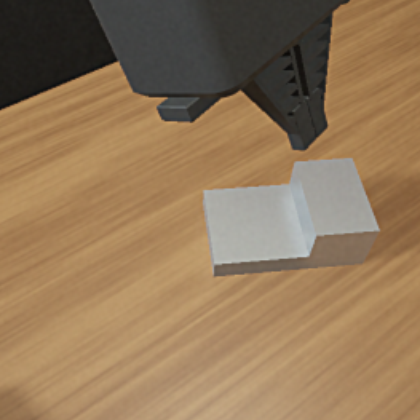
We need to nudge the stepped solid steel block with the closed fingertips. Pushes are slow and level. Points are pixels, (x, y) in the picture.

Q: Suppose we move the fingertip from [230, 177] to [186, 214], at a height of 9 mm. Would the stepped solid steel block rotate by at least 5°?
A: Yes.
